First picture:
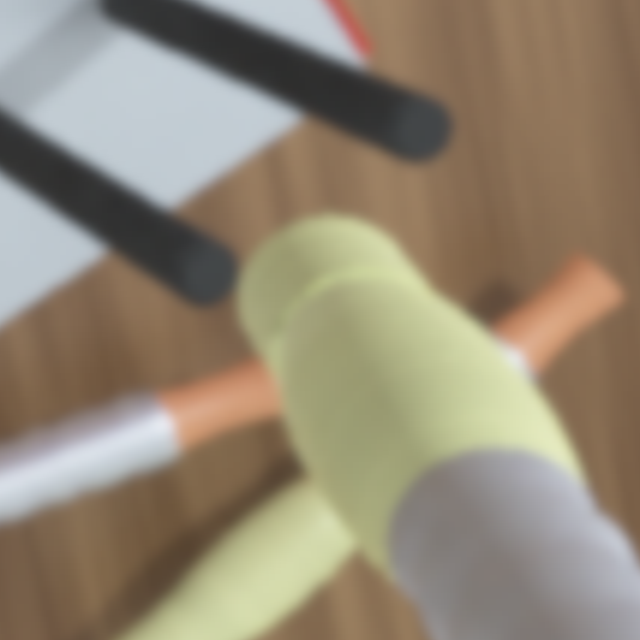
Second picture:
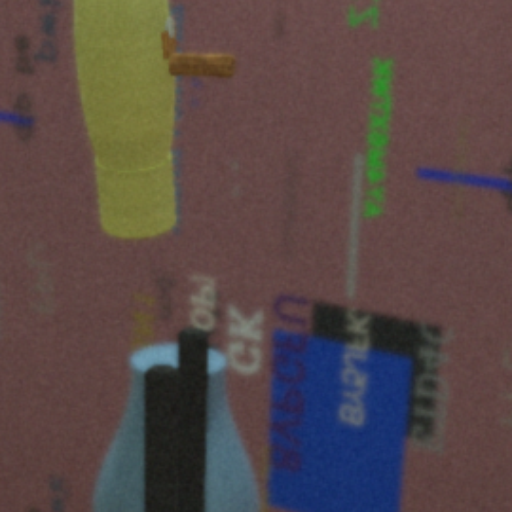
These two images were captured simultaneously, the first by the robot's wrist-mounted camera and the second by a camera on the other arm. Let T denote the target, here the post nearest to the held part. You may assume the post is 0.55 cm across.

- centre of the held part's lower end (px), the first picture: x=323, y=293
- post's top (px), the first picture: x=209, y=276
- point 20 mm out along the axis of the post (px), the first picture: x=318, y=346
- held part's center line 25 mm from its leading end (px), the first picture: x=419, y=432
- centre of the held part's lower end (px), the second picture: x=138, y=224
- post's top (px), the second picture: x=162, y=368
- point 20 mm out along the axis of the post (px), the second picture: x=163, y=244
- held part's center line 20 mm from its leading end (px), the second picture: x=128, y=98
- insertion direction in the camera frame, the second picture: [-0.02, 0.95, 0.31]
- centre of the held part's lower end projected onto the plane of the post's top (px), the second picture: x=138, y=361
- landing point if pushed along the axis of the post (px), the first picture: x=199, y=218
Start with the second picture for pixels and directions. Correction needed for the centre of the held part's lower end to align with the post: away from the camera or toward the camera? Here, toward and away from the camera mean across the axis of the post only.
toward
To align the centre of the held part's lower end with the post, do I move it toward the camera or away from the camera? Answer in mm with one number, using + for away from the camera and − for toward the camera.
-3.0
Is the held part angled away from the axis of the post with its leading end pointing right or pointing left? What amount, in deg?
right, 4°
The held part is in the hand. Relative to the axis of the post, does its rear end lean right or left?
left
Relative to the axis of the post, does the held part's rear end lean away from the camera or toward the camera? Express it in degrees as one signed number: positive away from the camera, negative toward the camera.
-11
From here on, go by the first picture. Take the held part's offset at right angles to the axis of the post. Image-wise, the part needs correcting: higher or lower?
Lower
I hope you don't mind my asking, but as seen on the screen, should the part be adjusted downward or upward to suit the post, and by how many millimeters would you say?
Downward, 4.7 mm
